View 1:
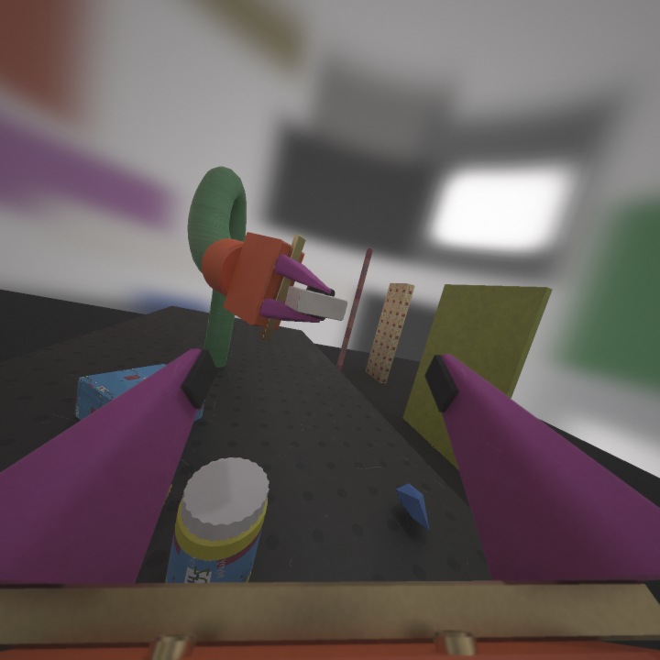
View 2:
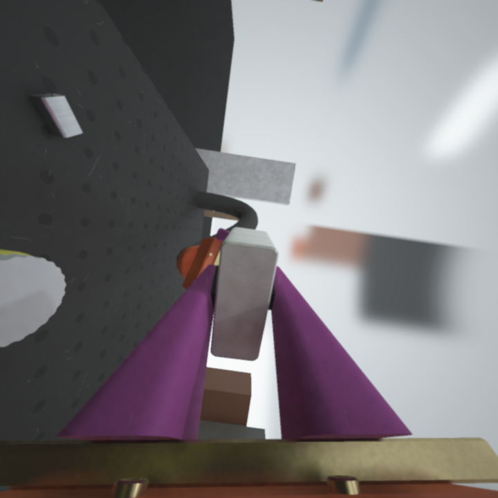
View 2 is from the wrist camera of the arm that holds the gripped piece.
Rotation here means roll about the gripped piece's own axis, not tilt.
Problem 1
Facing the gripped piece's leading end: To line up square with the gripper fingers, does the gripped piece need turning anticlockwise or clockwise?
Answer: Clockwise

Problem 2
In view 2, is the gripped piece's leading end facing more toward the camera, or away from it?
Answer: Away
